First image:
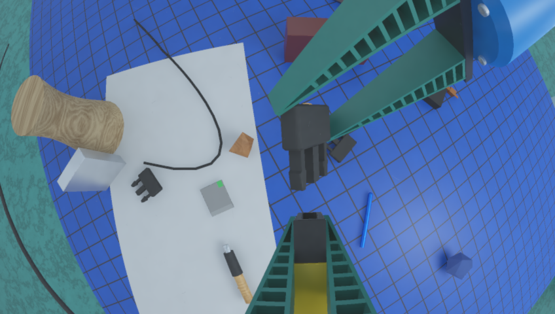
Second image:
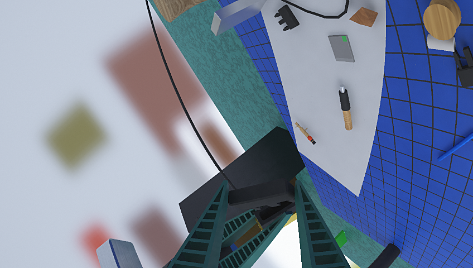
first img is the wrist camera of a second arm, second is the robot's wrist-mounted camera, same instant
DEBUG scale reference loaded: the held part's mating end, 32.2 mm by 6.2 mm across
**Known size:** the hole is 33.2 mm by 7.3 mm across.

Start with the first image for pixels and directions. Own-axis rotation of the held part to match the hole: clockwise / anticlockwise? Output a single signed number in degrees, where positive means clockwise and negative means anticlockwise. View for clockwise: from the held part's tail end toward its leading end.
-25

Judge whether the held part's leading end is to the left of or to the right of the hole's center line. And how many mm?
right, 1.1 mm

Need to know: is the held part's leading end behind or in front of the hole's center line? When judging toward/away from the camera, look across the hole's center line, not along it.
in front

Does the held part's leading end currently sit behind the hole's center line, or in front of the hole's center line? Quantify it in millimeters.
in front, 2.5 mm

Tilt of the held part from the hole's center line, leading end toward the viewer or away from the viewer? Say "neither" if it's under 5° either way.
away

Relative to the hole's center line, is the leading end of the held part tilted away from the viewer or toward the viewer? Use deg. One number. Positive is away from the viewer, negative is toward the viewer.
18

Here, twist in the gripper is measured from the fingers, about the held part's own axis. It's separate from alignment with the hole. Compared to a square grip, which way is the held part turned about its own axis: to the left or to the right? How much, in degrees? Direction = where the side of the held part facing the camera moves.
right, 8°

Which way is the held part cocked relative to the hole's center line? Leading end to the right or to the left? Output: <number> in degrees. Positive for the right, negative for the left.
0
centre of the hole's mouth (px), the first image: (309, 215)
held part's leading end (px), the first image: (310, 181)
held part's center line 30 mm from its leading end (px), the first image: (307, 117)
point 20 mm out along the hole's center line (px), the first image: (308, 173)
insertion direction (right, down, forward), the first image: [0.03, 0.99, -0.16]
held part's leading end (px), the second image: (276, 201)
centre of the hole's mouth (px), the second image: (279, 205)
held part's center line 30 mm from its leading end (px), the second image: (259, 194)
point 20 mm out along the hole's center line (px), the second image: (277, 196)
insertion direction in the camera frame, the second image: [0.20, 0.61, 0.77]
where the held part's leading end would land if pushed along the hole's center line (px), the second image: (277, 208)
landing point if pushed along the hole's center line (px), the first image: (311, 215)
